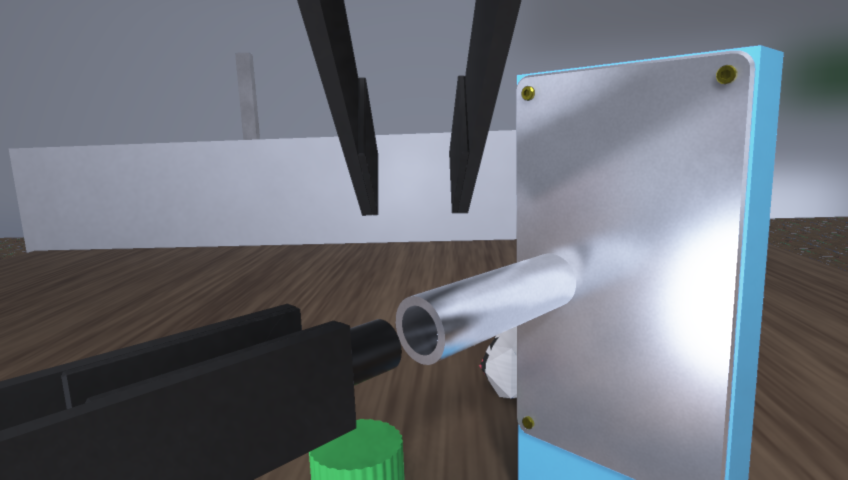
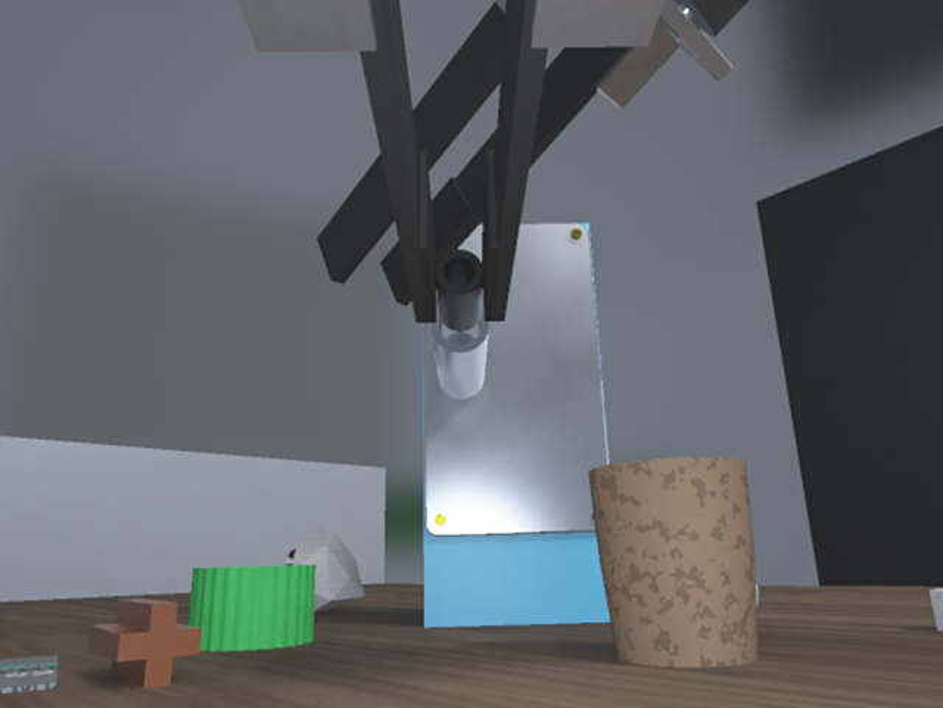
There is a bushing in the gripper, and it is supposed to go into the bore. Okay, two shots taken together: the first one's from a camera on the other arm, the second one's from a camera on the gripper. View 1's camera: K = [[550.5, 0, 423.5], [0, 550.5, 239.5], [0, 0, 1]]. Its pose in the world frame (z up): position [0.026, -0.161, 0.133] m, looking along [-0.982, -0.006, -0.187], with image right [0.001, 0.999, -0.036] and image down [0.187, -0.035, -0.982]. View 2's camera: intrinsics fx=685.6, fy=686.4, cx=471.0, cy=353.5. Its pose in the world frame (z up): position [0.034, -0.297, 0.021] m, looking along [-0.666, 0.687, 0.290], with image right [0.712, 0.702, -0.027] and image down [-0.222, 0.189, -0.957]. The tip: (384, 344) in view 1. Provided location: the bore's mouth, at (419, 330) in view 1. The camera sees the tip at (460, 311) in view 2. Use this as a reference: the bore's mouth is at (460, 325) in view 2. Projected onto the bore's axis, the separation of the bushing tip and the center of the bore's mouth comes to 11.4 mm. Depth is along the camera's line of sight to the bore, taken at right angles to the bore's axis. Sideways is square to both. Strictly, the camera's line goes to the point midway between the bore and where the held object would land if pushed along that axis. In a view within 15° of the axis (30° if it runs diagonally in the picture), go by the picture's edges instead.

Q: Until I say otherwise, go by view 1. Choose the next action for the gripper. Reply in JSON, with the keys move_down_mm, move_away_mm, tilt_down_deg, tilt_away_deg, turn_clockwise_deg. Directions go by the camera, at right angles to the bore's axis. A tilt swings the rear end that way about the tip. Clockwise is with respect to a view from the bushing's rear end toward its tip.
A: {"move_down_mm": -0.1, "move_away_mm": 0.1, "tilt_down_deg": 0, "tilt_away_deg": 0, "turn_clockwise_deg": 0}
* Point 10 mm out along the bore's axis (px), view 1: (388, 342)
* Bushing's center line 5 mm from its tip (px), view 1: (367, 350)
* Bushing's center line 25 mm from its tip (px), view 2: (459, 275)
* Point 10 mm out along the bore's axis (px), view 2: (459, 313)
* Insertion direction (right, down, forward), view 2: [-0.01, 0.29, 0.96]
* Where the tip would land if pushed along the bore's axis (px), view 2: (460, 325)
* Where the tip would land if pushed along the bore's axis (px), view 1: (419, 330)
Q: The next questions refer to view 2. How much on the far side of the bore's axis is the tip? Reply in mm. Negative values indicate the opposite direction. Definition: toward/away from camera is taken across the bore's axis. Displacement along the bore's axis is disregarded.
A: 0
